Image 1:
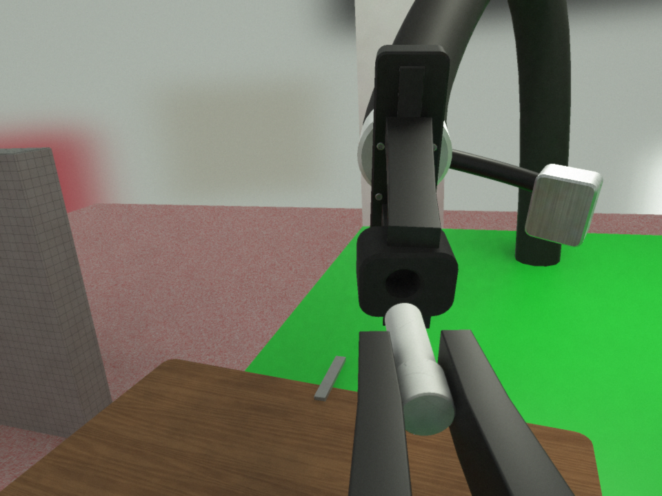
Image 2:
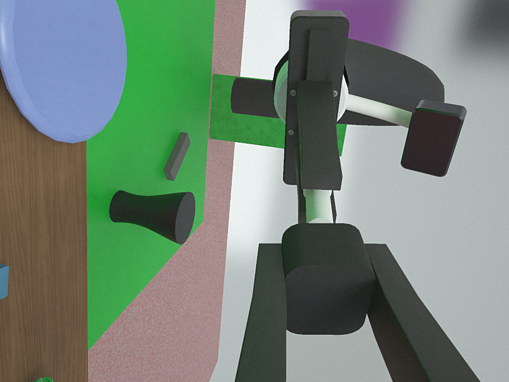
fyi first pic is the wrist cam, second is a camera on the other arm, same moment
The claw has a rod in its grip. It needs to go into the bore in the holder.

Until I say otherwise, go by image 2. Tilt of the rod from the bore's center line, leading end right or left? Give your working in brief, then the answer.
Leading end at (320, 228)
30 mm back along its center line: (317, 193)
If it were straight, that would be at (313, 193)
The difference has a component of 4.4 px right
At about 1.82 px/mm, that's 4.4 / 1.82 = 2.4 mm
Its tail end leans asin(2.4 / 30) = 5° that way, so its leading end points left
Answer: Left
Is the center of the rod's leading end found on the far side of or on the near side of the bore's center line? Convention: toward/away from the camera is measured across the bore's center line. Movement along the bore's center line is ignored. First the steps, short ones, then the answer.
Image 2: leading end at (320, 228), bore at (320, 260)
Image 1: leading end at (403, 318), bore at (403, 285)
Let g be the gap along the axis, d the offset away from image 2's camera, and s the offset to the right in image 2
s ≈ 2.7 mm
In image 2 it looks 15.1 mm out along the axis: 0.72 g - 0.69 d + 0.01 s = 15.1
In image 1 it looks -2.6 mm across the axis (right is positive): -0.89 d + 0.46 s = -2.6
Solving: g = 25.1 mm, d = 4.3 mm
Answer: Far side
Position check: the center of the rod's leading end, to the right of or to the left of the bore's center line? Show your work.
Leading end at (320, 228), bore at (320, 260)
Gap along the axis ≈ 25.1 mm
Pushed straight in, it lands at (327, 266)
Its miss has a component of 6.2 px right
Scale that way ≈ 2.34 px/mm
Offset = 6.2 / 2.34 = 2.6 mm
Answer: Right
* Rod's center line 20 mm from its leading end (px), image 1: (412, 354)
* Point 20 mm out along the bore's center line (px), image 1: (410, 317)
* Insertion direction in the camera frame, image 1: [0.00, -0.51, 0.86]
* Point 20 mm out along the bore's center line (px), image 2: (314, 229)
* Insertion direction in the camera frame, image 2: [-0.01, 0.57, -0.82]
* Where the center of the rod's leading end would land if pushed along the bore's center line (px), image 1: (395, 278)
